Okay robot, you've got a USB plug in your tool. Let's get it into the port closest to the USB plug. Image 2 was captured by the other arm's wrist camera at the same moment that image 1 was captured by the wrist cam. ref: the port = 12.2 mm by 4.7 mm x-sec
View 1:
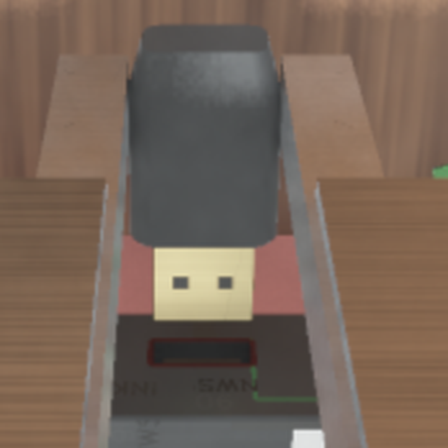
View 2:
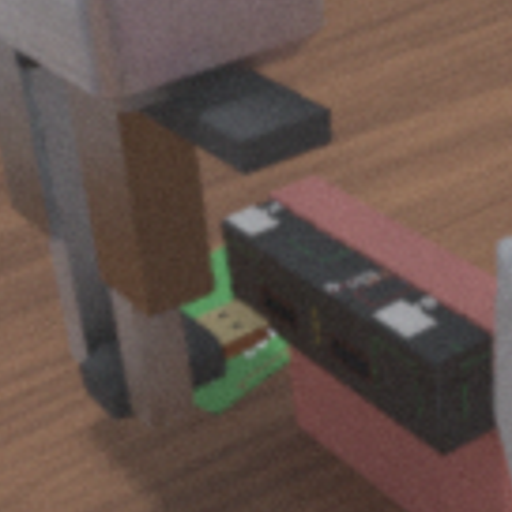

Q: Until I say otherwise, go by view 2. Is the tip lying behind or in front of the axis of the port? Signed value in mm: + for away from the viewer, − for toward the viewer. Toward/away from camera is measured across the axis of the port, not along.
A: 0
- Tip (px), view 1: [202, 311]
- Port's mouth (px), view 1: [201, 352]
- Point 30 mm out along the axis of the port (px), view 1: [204, 140]
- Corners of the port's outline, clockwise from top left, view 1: [153, 341], [249, 341], [251, 364], [152, 364]
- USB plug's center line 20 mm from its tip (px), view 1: [203, 168]
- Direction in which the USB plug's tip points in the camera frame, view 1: [0.00, 0.91, 0.42]
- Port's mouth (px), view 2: [279, 307]
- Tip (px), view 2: [254, 319]
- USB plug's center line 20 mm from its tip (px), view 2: [170, 357]
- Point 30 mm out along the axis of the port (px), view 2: [154, 365]
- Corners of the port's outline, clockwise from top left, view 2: [261, 286], [294, 309], [297, 329], [264, 305]
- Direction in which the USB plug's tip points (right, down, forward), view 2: [0.81, -0.37, 0.46]
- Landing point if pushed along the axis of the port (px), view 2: [279, 307]
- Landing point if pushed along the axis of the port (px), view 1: [201, 352]
